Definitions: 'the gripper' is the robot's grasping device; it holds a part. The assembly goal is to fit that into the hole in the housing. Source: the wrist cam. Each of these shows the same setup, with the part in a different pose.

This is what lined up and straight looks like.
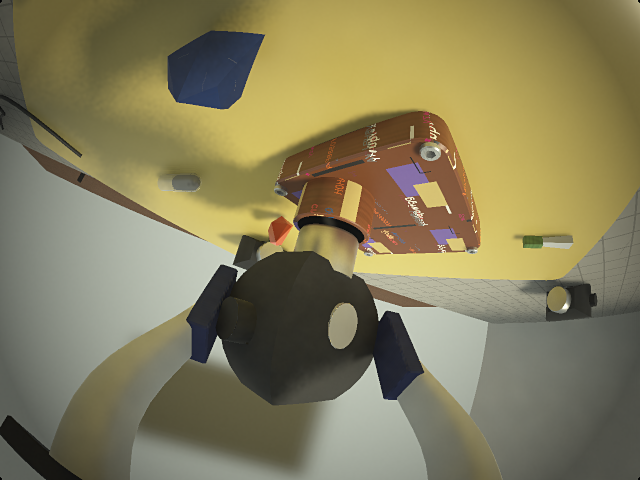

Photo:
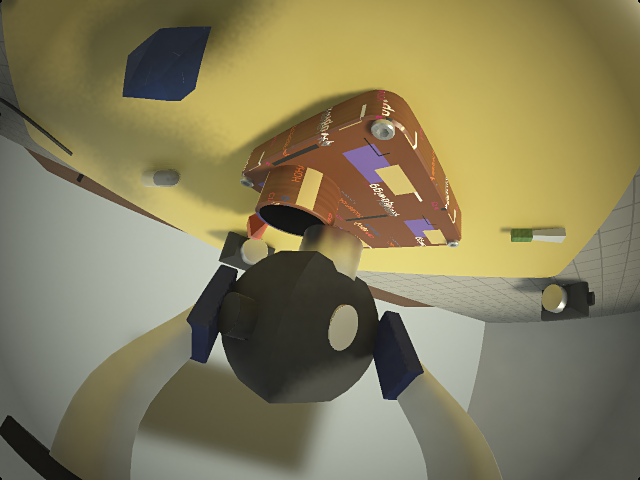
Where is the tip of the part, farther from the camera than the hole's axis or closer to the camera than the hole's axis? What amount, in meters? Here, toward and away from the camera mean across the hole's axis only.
Farther, 0.003 m

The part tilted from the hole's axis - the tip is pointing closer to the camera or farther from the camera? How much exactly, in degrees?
Farther, 1°

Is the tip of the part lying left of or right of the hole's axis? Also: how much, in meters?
Right, 0.019 m

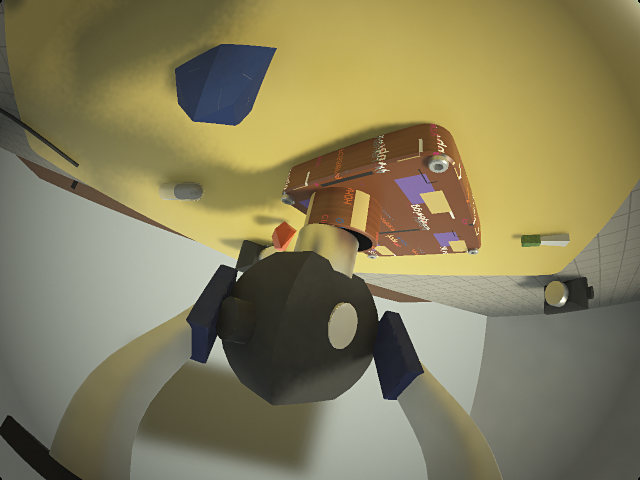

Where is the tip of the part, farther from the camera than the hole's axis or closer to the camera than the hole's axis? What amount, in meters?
Closer, 0.004 m

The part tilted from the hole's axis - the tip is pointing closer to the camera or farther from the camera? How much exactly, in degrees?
0°

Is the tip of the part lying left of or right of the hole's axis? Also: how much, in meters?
Left, 0.005 m

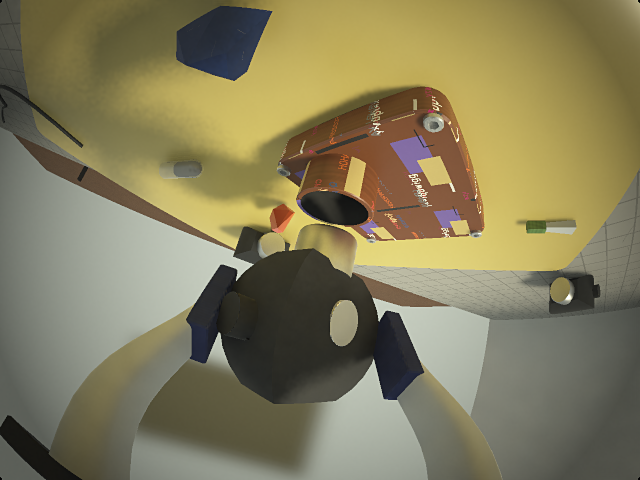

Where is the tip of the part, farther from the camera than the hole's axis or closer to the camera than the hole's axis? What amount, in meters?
Farther, 0.007 m

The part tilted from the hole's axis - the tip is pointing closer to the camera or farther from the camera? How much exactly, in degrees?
Farther, 4°

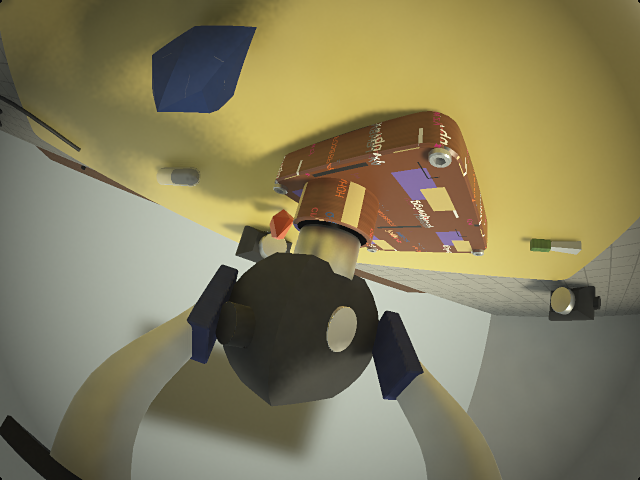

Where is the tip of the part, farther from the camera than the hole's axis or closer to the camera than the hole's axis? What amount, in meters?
Farther, 0.001 m

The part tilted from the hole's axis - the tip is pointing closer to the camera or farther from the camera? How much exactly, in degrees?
0°

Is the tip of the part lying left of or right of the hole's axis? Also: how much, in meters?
0.000 m

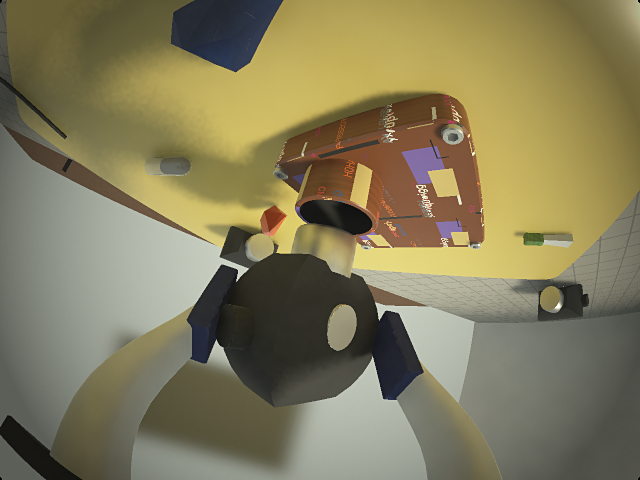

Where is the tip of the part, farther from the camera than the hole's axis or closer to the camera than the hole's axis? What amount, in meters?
Farther, 0.008 m

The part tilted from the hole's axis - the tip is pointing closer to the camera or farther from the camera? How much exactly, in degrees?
Closer, 4°

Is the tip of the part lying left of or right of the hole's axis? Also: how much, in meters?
Left, 0.002 m

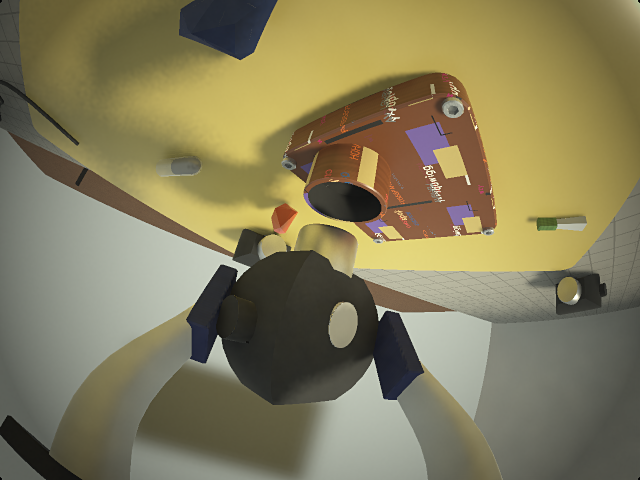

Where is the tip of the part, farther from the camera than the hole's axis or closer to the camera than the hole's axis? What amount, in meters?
Farther, 0.014 m

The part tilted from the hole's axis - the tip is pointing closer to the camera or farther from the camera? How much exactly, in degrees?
0°

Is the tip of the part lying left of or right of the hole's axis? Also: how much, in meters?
Left, 0.003 m

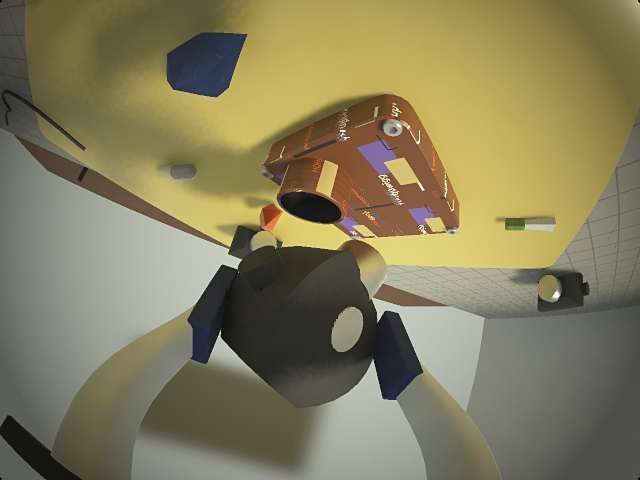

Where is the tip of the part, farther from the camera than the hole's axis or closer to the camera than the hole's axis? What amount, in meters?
Farther, 0.006 m

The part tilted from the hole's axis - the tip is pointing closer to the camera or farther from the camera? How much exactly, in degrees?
Farther, 19°

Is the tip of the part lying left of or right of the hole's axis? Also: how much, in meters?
Right, 0.030 m
